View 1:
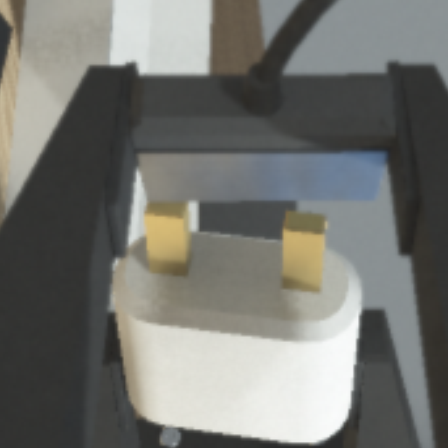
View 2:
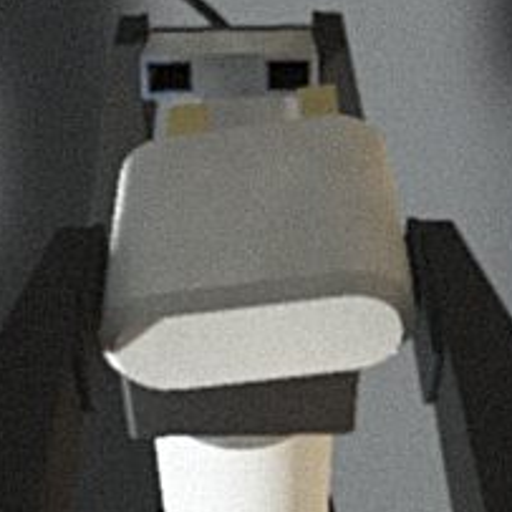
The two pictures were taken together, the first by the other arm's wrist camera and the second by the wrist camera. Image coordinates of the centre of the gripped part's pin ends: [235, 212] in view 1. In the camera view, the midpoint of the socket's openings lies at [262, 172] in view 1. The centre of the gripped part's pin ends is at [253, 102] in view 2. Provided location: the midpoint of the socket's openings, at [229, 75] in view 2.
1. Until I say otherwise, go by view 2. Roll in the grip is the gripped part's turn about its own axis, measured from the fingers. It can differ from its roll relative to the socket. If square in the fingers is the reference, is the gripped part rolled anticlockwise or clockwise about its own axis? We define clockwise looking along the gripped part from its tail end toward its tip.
Anticlockwise
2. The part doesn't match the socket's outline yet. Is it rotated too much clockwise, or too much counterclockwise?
It's rotated too much counterclockwise.
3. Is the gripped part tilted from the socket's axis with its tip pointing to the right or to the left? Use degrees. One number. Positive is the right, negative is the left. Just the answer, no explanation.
-1
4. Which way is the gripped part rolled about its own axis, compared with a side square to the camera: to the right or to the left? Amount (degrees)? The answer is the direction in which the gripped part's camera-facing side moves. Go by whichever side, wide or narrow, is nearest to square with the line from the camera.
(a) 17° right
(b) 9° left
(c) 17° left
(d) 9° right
b
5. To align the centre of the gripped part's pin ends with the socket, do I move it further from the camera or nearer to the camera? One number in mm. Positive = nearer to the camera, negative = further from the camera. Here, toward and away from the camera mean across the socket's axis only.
0
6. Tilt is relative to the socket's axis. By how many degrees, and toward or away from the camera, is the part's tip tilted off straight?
20 degrees, toward the camera.
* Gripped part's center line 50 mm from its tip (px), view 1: [239, 387]
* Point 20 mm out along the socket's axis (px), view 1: [262, 220]
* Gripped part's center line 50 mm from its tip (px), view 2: [257, 337]
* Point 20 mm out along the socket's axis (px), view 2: [227, 110]
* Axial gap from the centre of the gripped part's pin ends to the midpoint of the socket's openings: 15 mm
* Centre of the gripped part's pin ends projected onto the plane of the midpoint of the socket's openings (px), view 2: [252, 77]
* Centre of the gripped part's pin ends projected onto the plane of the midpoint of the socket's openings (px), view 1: [232, 175]
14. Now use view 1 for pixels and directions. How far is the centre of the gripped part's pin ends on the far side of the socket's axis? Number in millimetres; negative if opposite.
0
